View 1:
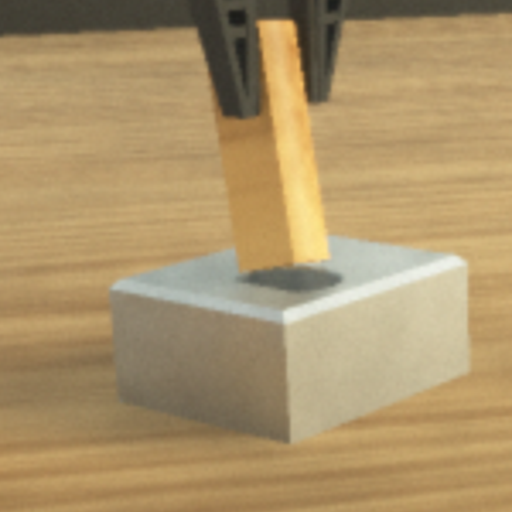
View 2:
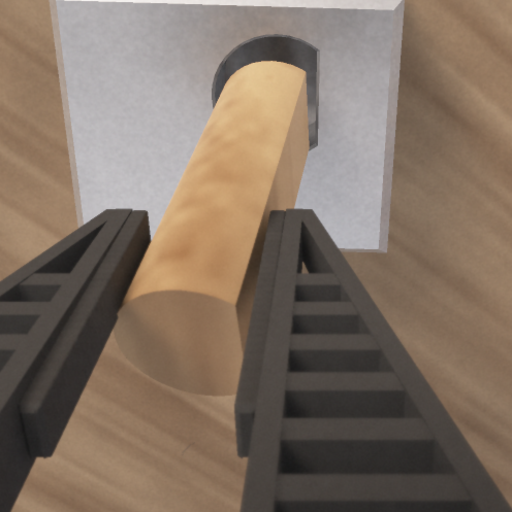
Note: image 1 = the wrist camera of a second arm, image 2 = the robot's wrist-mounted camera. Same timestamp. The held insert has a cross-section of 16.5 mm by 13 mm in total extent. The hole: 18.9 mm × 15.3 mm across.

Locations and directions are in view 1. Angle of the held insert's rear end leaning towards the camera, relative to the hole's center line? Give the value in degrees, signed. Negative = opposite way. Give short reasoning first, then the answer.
If it were straight, the held insert would be seen about 76° from end-on
It's seen about 91° from end-on
Its rear end leans 91 - 76 = 15° farther from the camera, so its tip points closer to the camera
=> -15

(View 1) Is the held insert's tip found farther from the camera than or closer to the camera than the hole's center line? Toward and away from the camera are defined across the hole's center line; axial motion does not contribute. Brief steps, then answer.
View 1: tip at (284, 265), hole at (288, 279)
View 2: tip at (276, 109), hole at (277, 98)
Let g be the gap along the axis, d the offset away from view 1's camera, and s the offset to the right in view 1
s ≈ -0.7 mm
In view 1 it looks 2.5 mm out along the axis: 0.97 g + 0.24 d = 2.5
In view 2 it looks 1.7 mm out along the axis: 0.33 g + 0.78 d - 0.54 s = 1.7
Solving: g = 2.4 mm, d = 0.7 mm
=> farther

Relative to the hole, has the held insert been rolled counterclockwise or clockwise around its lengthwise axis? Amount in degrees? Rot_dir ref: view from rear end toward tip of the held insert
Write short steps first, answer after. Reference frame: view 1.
Across its tip, its midline runs from (251, 271) to (318, 260)
Matched to the hole, that would run from (251, 271) to (317, 260)
So it's rolled about 2° counterclockwise
=> counterclockwise, 2°

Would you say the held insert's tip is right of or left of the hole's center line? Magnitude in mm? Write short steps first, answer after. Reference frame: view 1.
Tip at (284, 265), hole at (288, 279)
Gap along the axis ≈ 2.4 mm
Pushed straight in, it lands at (284, 278)
Its miss has a component of 4.1 px left
Scale that way ≈ 5.56 px/mm
Offset = 4.1 / 5.56 = 0.7 mm
=> left, 0.7 mm

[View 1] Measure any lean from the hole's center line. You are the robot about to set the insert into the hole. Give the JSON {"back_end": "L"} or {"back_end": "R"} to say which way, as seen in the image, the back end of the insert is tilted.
{"back_end": "L"}

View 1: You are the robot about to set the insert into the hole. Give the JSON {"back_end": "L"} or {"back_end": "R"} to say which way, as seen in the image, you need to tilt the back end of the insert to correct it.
{"back_end": "R"}
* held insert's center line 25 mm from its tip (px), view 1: (262, 126)
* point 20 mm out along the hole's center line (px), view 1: (283, 169)
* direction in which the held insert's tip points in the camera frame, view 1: [0.14, 0.98, 0.10]
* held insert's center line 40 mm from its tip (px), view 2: (201, 328)
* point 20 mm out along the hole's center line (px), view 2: (264, 150)
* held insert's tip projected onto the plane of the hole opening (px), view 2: (277, 104)
